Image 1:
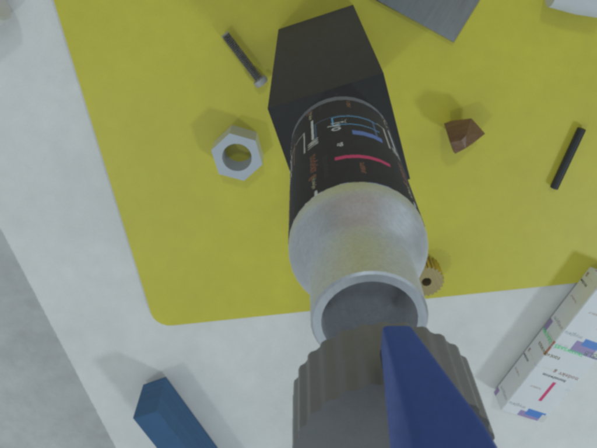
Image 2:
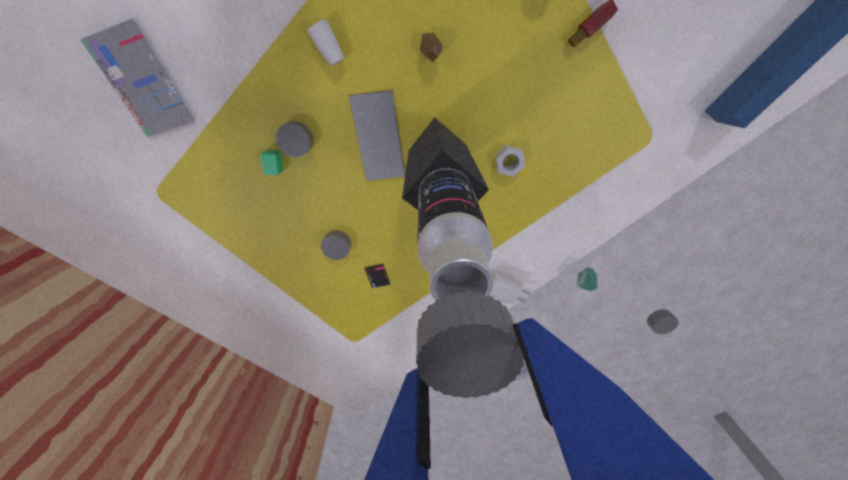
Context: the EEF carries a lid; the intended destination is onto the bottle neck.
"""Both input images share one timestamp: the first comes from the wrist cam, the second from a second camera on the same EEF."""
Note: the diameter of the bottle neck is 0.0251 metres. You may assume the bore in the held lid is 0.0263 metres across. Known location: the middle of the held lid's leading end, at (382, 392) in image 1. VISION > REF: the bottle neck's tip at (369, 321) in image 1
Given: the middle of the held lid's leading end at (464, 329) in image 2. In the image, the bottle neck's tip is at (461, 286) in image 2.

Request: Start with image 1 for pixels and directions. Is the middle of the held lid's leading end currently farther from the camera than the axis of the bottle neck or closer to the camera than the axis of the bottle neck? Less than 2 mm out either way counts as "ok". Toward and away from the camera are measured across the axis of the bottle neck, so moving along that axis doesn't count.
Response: ok

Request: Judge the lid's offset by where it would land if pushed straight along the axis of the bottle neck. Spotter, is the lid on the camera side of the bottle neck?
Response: Yes

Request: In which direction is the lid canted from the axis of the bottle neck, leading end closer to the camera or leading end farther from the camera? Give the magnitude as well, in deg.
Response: 0.0°

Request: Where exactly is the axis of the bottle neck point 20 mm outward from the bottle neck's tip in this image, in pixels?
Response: (380, 389)

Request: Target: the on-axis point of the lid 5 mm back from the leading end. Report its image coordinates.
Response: (386, 414)

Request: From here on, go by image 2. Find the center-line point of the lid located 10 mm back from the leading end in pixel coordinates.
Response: (468, 353)

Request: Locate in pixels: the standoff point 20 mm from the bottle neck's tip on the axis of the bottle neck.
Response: (467, 322)

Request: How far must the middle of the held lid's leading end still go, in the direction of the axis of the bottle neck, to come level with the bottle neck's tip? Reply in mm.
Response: 22 mm

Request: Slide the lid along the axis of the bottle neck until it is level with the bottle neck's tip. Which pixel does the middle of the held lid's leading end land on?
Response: (458, 288)

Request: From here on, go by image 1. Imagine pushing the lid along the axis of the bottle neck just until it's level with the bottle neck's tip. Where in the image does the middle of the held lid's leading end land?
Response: (369, 315)

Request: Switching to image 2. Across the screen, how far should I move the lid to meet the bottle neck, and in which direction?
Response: 1 mm to the right
